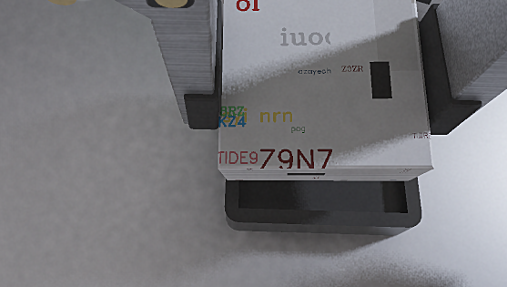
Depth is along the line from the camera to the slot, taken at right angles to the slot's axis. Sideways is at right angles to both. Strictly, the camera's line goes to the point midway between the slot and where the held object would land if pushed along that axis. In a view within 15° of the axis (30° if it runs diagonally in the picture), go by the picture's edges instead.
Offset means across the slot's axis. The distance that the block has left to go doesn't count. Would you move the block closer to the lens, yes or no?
Yes
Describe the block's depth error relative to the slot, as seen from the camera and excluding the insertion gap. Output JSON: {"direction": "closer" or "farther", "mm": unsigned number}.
{"direction": "farther", "mm": 2.9}
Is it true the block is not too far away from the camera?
No
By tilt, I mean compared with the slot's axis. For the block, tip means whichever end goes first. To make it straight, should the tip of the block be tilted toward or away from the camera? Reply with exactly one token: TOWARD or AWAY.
TOWARD
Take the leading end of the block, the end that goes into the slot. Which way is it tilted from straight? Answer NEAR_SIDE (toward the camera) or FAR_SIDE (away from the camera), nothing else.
FAR_SIDE
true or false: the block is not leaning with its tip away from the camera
false
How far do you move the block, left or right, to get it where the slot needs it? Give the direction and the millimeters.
5.3 mm right
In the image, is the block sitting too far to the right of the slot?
No
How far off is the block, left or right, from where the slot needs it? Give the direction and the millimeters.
5.3 mm left
